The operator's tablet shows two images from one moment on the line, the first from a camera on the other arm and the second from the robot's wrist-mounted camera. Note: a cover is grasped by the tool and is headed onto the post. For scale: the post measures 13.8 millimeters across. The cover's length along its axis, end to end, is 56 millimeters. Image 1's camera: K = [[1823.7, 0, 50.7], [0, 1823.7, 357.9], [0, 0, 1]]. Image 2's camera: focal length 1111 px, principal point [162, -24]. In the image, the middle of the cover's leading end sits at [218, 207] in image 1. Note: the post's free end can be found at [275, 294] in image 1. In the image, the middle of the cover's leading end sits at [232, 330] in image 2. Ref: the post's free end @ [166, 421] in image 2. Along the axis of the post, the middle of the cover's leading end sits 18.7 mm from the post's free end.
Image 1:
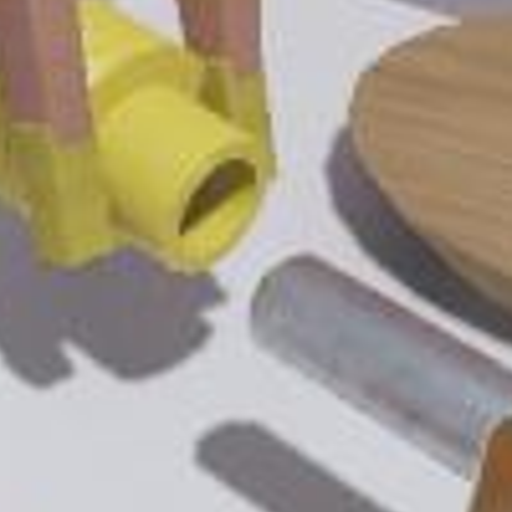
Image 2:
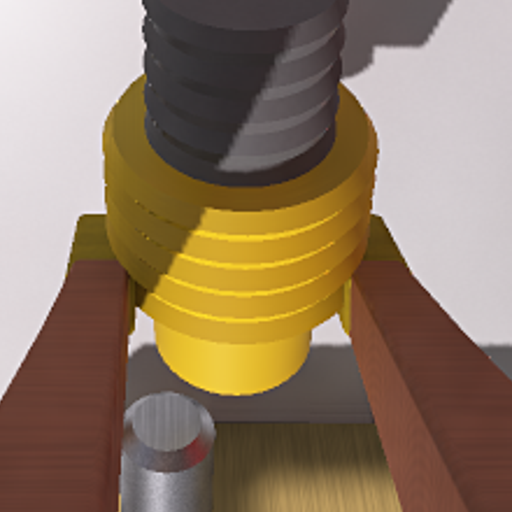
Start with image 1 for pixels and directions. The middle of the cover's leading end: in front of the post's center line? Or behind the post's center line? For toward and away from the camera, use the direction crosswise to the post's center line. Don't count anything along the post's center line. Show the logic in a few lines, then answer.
Image 1: leading end at [218, 207], post at [275, 294]
Image 2: leading end at [232, 330], post at [166, 421]
Let g be the gap along the axis, d the offset away from image 1's camera, and s the offset downward in image 1
s ≈ -5.9 mm
In image 1 it looks 12.8 mm out along the axis: 0.86 g - 0.51 d - 0.01 s = 12.8
In image 2 it looks 11.4 mm out along the axis: 0.63 g + 0.48 d + 0.61 s = 11.4
Solving: g = 18.8 mm, d = 6.6 mm
Answer: behind

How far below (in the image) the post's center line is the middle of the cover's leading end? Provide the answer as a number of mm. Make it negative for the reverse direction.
-5.9
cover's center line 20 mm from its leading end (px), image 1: [117, 142]
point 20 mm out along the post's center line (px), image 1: [165, 226]
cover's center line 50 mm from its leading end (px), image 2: [243, 21]
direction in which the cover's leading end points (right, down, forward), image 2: [0.01, 0.85, 0.53]
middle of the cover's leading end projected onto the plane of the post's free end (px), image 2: [228, 425]
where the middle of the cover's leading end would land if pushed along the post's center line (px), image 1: [321, 267]
